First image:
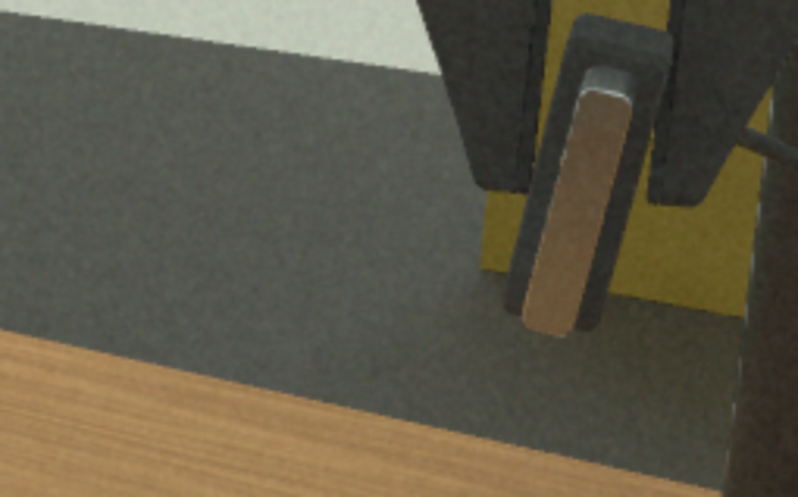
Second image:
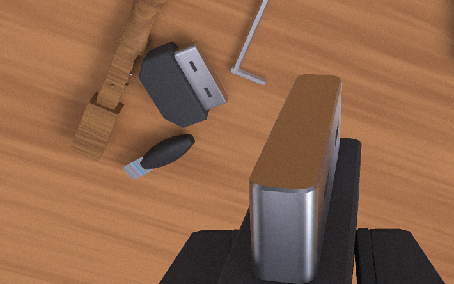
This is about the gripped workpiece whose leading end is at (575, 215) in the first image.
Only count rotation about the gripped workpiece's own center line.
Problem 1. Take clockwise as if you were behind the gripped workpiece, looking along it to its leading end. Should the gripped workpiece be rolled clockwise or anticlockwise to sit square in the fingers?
Clockwise
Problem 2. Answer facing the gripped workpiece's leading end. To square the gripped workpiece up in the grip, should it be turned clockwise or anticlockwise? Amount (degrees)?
Anticlockwise, 9 deg
